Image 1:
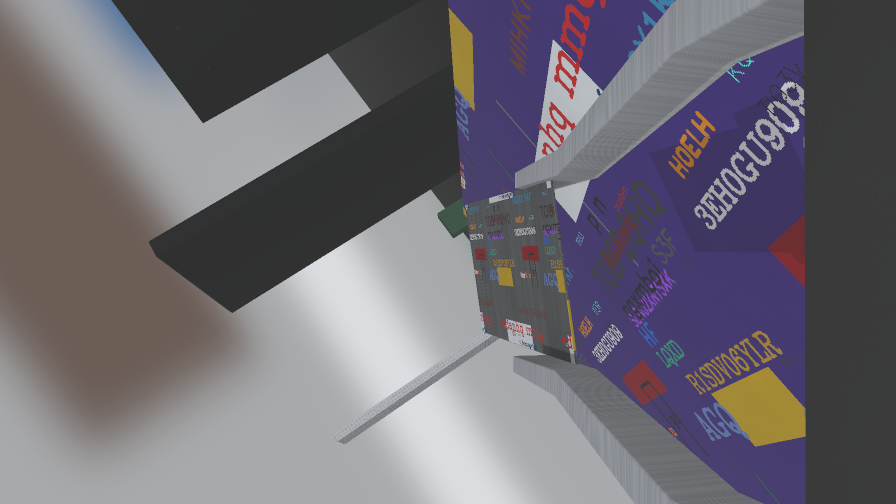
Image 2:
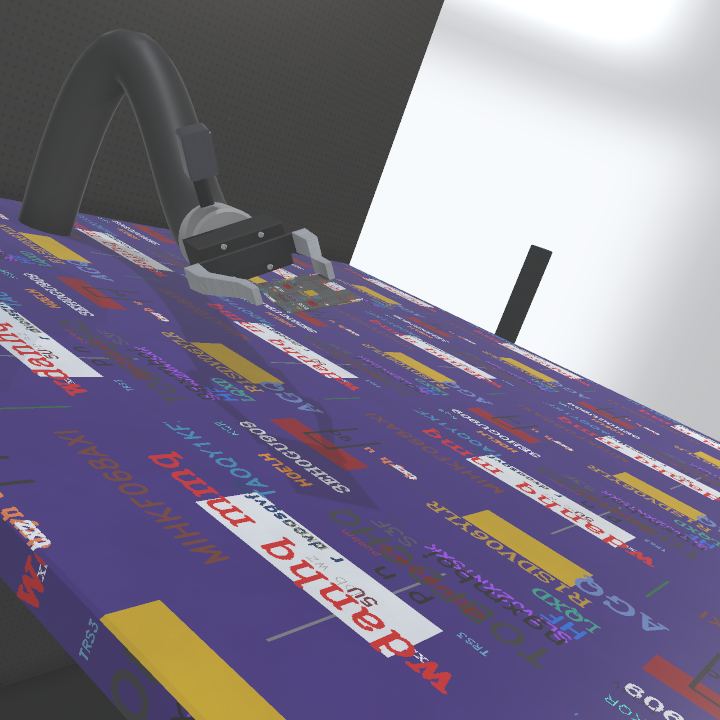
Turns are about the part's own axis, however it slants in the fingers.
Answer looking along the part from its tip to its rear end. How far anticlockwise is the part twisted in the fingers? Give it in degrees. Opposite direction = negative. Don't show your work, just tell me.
-9
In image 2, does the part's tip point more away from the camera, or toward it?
toward
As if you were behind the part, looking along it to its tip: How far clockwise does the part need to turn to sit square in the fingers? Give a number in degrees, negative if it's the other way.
9
